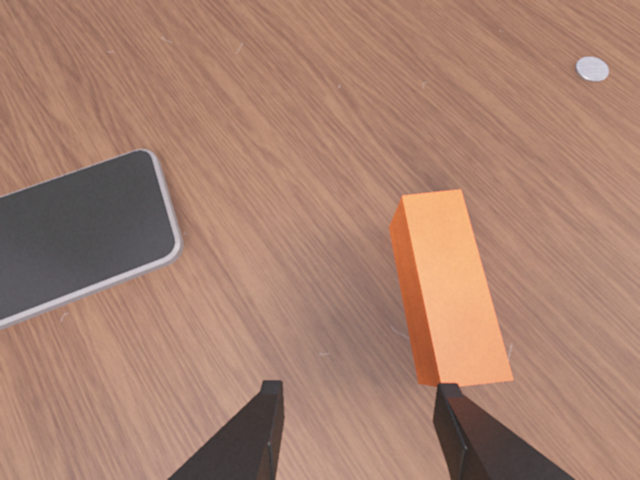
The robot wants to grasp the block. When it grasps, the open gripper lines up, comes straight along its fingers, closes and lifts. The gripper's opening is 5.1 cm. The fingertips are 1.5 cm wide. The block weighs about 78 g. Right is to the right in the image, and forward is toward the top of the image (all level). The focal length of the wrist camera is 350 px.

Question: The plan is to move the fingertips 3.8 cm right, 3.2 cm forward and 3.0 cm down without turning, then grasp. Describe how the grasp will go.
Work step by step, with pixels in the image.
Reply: Open fingertips: [377, 316] and [491, 318]
Their height above the table: 2.3 cm
Way in: clear.
The fingers overlap it by 2.7 cm from their tips.
Width at the pads: 2.7 cm
Once gripped, the pads press on it head-on.
Weight: about 78 g
Center of mass: [439, 288]
The pads can hold that.
Answer: It's held firmly, and lifts cleanly.

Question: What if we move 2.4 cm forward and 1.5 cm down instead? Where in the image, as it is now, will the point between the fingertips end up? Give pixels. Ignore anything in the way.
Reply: [353, 331]

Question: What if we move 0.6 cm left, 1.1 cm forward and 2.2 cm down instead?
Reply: [338, 367]
